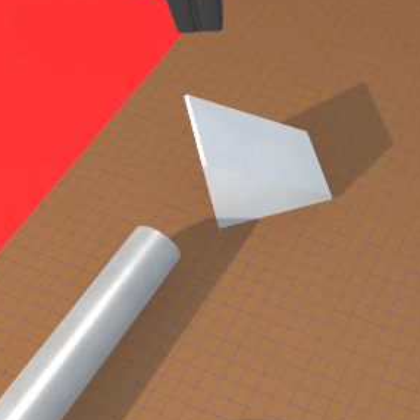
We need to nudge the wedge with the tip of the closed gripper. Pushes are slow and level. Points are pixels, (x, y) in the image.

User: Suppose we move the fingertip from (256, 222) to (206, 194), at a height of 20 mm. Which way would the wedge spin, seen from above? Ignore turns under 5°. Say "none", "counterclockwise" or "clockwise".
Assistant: clockwise
